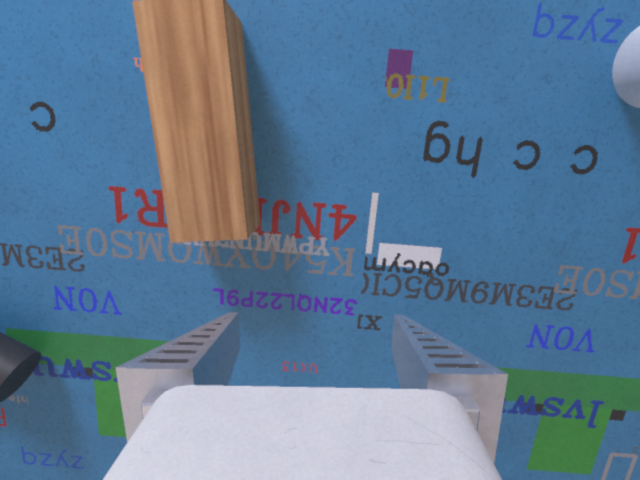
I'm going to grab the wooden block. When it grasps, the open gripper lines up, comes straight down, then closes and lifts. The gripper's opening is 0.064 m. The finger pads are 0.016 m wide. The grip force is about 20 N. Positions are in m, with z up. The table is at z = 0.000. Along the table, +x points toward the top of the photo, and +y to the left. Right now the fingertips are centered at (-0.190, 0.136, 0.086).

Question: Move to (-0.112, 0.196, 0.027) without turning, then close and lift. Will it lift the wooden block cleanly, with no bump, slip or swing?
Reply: Yes.

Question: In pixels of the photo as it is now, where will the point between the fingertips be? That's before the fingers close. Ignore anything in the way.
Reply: (202, 138)
